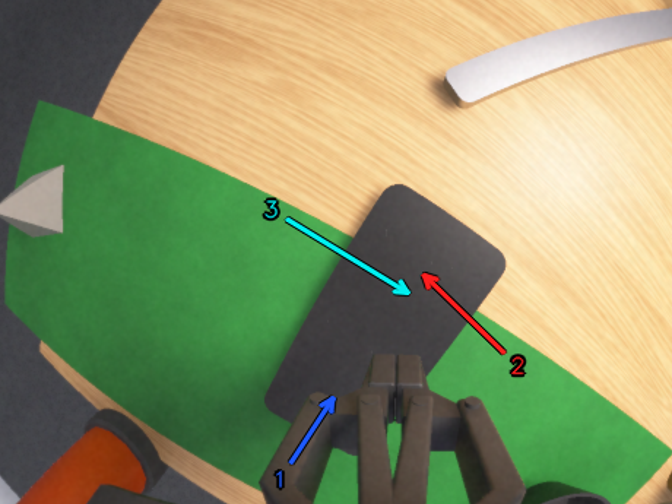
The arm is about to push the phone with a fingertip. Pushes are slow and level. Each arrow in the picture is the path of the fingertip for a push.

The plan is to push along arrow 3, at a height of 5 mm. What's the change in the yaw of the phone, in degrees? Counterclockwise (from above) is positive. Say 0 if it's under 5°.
-28
